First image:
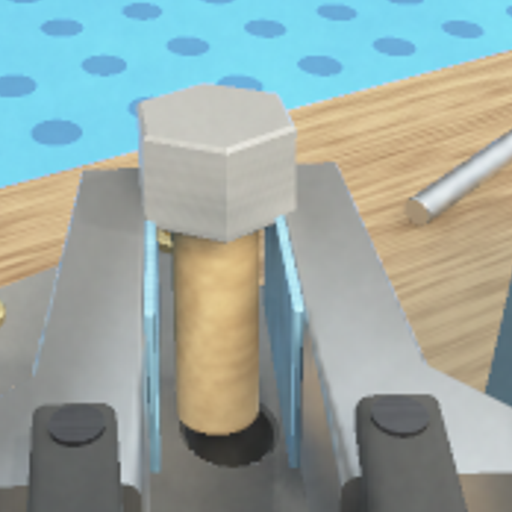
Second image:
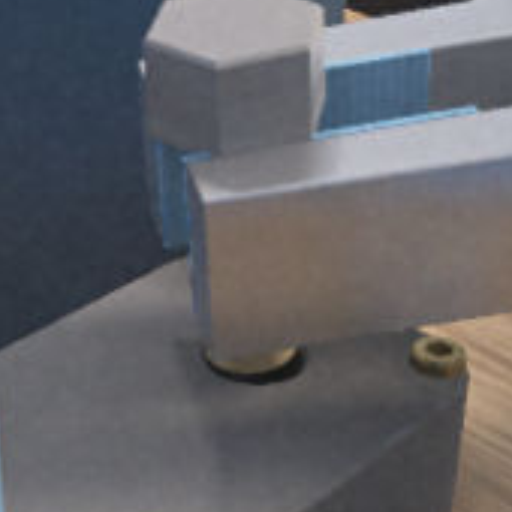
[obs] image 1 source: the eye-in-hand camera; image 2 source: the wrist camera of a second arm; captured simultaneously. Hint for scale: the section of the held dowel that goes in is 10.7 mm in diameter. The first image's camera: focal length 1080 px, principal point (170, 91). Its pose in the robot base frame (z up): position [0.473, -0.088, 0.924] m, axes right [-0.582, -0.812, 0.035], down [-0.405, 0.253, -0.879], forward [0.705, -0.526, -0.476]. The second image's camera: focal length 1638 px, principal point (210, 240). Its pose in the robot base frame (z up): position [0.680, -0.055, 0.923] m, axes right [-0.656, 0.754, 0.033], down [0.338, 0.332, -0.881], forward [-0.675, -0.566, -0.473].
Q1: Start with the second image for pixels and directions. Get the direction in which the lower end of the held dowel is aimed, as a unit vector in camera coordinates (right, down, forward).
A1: [0.05, 0.84, 0.54]

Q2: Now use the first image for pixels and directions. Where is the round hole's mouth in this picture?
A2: (229, 428)

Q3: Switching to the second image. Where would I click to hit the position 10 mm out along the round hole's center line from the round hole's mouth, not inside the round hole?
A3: (259, 281)

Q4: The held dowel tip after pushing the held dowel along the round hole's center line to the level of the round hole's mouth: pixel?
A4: (249, 363)

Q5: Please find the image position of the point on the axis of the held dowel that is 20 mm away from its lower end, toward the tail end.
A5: (242, 198)

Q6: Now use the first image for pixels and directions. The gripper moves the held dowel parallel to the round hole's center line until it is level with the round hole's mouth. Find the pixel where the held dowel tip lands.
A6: (216, 420)

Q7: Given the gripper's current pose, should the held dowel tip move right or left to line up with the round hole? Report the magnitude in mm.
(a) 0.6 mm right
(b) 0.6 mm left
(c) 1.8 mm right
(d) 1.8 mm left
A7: c

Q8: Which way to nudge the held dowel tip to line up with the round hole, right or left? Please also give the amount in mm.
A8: 1.8 mm right

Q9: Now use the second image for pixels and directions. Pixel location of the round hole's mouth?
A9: (255, 354)

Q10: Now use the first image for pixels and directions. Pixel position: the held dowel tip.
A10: (217, 406)

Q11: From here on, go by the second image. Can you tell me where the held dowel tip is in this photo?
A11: (250, 344)

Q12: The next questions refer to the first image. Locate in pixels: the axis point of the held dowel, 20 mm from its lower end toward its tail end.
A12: (215, 273)

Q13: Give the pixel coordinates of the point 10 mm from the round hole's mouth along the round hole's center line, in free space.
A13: (234, 369)

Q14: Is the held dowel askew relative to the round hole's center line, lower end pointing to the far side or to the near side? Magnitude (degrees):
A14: 5.5° to the near side

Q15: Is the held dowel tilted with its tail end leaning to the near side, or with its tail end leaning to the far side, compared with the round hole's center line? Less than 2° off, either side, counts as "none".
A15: far side
